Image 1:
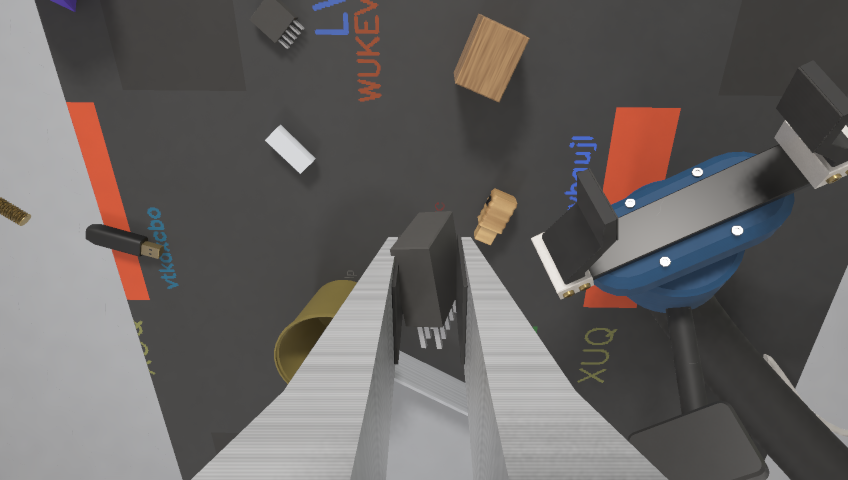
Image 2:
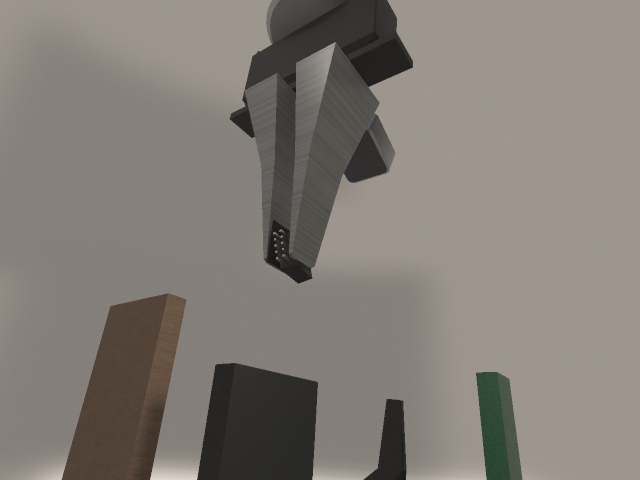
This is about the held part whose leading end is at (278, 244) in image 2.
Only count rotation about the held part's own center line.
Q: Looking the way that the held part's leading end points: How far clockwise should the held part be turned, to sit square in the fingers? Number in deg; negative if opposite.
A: -16.4
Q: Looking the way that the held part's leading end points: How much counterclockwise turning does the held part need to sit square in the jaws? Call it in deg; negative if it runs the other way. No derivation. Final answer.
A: +16.4
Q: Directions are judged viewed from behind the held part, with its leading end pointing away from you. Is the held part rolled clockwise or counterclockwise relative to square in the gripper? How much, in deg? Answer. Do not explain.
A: 16.4° clockwise
